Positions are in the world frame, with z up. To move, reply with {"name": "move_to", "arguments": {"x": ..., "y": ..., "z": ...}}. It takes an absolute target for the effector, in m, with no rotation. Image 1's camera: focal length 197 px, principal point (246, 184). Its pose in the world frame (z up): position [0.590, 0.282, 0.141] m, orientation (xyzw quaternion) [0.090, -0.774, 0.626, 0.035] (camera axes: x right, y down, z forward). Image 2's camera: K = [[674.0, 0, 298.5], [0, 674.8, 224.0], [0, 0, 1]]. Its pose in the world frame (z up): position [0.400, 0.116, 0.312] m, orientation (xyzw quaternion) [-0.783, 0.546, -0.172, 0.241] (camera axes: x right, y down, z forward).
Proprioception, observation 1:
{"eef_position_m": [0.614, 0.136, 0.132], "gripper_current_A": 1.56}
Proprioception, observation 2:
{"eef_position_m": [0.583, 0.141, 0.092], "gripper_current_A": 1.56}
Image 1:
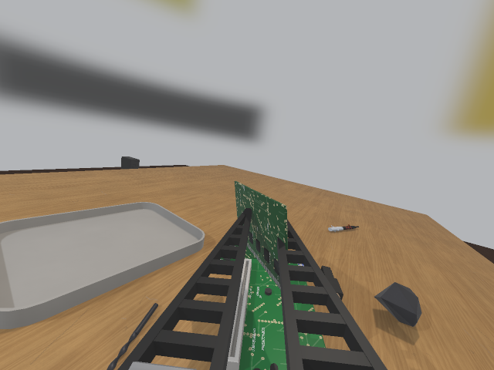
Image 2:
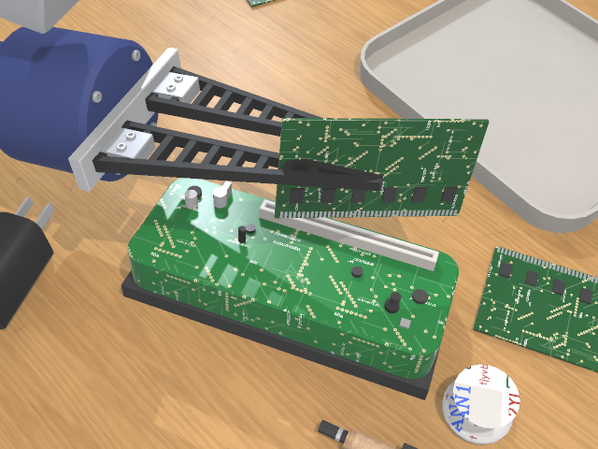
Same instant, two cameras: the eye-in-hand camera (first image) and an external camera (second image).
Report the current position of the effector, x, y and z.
[0.583, 0.141, 0.092]

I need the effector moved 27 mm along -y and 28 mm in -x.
{"name": "move_to", "arguments": {"x": 0.555, "y": 0.114, "z": 0.092}}

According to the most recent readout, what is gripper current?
1.56 A
